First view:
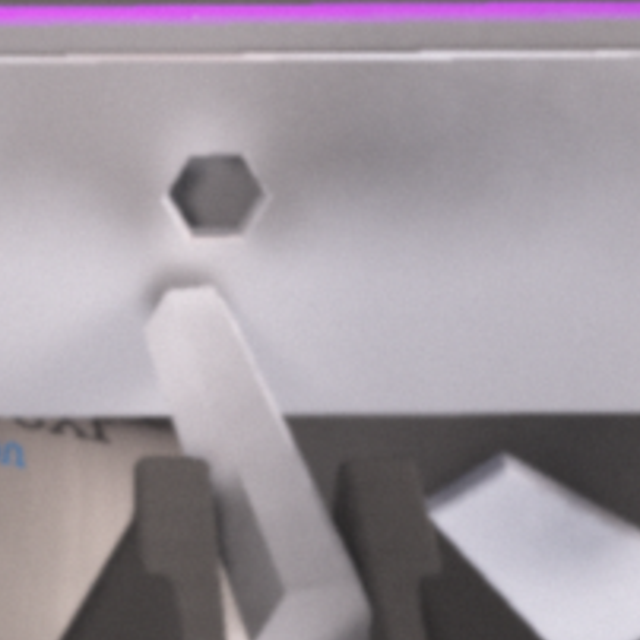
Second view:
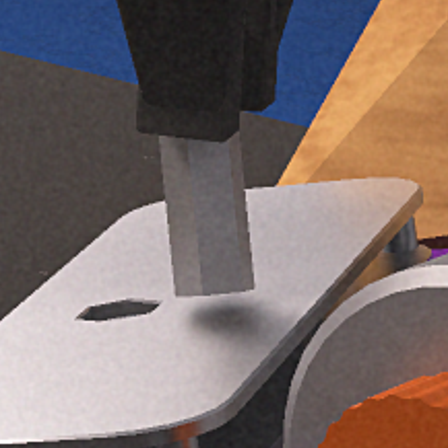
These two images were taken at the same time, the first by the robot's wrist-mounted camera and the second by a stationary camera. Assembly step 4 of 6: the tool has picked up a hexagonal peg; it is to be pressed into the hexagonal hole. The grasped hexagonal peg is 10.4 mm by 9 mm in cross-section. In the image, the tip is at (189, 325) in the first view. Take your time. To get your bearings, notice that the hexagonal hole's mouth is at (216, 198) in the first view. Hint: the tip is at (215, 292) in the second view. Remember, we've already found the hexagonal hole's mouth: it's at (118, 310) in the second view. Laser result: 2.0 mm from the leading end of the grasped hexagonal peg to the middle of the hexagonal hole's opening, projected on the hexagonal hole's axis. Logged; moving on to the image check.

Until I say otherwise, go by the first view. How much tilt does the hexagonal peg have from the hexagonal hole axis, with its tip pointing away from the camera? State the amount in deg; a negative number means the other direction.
-2
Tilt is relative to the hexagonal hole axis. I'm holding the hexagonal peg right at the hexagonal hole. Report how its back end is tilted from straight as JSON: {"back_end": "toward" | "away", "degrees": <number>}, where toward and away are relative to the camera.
{"back_end": "away", "degrees": 2}
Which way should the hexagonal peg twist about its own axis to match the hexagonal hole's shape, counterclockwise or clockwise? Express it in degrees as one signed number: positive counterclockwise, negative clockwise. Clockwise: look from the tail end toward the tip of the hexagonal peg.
+1
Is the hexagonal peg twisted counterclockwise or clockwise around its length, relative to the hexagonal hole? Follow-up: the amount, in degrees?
1 deg clockwise
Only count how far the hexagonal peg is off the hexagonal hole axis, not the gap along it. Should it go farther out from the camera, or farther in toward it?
Farther in toward the camera, 13.4 mm.
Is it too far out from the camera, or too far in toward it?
Too far out from the camera, 13.4 mm.
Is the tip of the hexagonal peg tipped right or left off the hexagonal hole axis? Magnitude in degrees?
10 deg left
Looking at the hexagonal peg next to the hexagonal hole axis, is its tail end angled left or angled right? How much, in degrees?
10 deg right
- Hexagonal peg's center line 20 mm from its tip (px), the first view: (248, 469)
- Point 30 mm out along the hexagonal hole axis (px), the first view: (258, 399)
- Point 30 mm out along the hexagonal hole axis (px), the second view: (81, 89)
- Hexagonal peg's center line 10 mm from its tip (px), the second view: (207, 216)
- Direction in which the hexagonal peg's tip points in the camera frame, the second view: [0.10, 0.99, 0.00]
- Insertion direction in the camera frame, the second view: [0.19, 0.97, 0.15]
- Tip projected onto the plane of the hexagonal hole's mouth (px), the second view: (217, 307)
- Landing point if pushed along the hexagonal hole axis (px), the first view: (187, 313)
